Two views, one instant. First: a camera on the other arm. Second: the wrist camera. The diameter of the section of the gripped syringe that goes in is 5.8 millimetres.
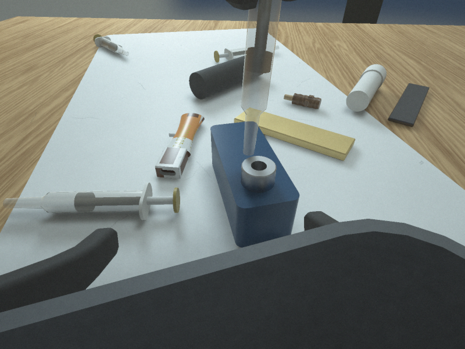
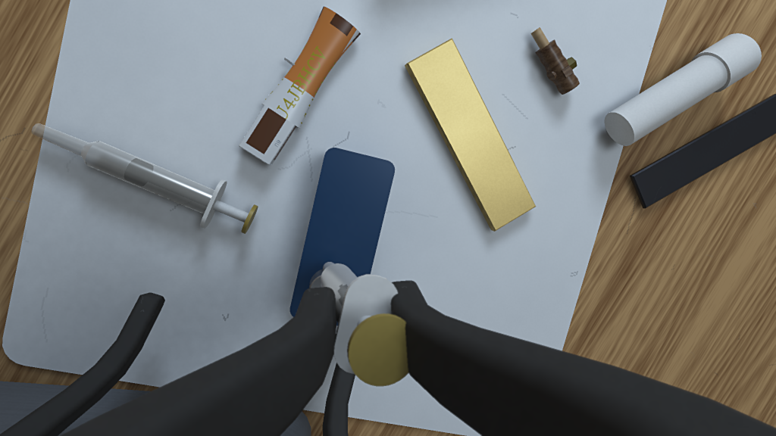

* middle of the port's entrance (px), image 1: (258, 165)
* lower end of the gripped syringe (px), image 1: (248, 153)
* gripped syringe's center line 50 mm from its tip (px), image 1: (263, 22)
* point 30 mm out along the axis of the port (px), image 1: (264, 96)
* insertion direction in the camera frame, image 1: [-0.01, 0.77, 0.64]
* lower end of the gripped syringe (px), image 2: (329, 268)
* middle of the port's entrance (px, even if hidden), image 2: (328, 293)
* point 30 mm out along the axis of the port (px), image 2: (330, 323)
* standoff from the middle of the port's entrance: 0 mm
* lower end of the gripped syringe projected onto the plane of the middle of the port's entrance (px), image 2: (329, 268)
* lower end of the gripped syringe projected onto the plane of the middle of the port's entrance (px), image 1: (248, 153)

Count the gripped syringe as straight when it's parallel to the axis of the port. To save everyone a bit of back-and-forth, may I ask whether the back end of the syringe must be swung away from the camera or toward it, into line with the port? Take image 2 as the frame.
Away

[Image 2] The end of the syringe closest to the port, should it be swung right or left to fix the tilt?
It should be swung right.

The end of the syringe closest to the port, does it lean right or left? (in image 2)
It leans left.

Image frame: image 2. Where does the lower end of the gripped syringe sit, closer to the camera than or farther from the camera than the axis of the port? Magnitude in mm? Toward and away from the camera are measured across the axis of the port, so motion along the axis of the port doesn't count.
closer, 9 mm

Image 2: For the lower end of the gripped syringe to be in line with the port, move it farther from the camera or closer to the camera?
farther

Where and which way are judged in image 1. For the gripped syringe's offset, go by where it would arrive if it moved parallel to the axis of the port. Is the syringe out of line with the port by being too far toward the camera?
No

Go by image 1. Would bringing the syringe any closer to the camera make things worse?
No
